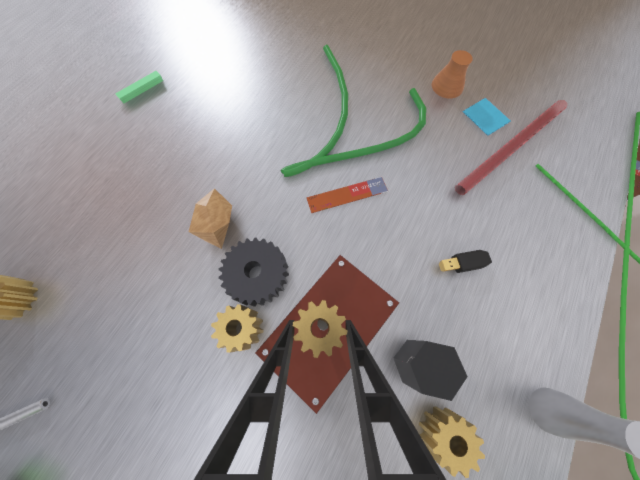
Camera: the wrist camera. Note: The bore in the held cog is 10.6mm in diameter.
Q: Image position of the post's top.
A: (323, 323)
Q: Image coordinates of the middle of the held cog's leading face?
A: (319, 328)
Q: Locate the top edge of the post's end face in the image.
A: (323, 316)
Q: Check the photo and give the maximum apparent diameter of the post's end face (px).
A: 13 px
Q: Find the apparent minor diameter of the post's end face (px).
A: 12 px
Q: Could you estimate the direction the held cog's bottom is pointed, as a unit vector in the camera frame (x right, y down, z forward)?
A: [0.00, 0.33, 0.95]
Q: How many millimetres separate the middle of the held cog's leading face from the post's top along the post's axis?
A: Unclear when looking along the axis: probably 0 to 6 mm. A side view would settle it.
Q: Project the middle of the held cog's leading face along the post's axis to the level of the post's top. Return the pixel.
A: (319, 328)
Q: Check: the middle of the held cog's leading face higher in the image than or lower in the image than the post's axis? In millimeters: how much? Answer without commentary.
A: Lower, 3.5 mm
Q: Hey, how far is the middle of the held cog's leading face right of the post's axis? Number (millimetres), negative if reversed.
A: -2.4
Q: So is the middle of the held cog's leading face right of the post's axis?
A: No
